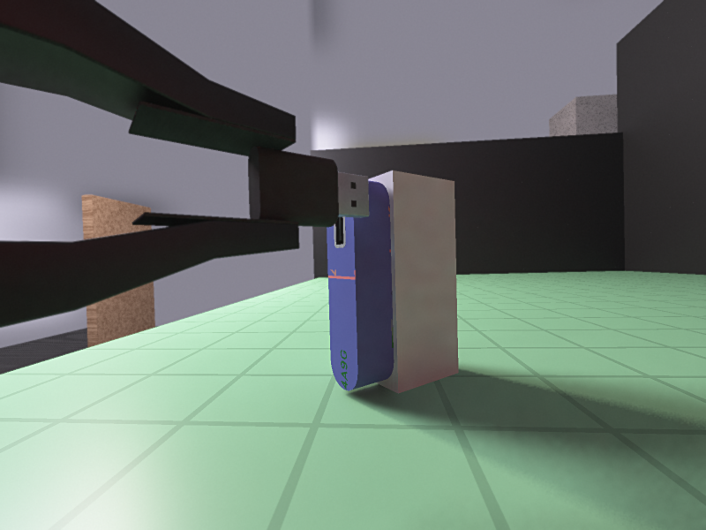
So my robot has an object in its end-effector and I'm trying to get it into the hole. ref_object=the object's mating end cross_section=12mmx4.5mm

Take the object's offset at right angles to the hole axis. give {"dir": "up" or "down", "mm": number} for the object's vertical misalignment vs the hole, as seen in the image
{"dir": "up", "mm": 10.0}
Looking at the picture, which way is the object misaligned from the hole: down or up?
Up
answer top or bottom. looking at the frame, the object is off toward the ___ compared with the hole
top
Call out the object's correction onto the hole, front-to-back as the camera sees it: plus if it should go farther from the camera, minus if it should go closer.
+16.7 mm
